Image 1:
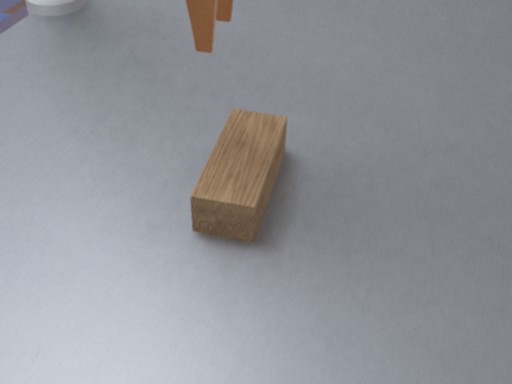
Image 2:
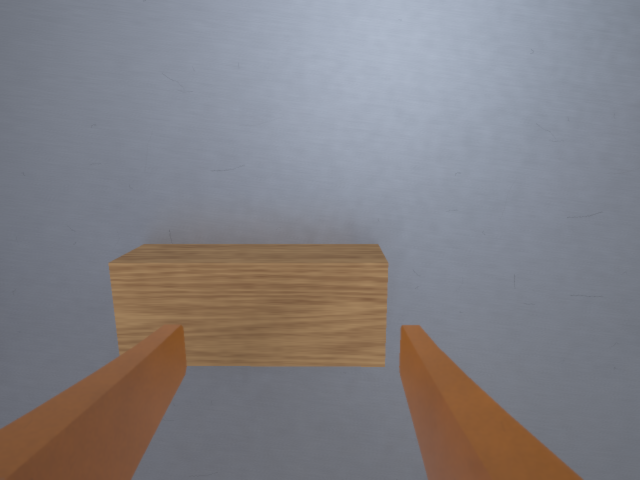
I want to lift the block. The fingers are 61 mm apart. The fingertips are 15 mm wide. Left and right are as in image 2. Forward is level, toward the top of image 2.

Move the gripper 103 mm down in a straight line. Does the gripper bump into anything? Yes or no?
No
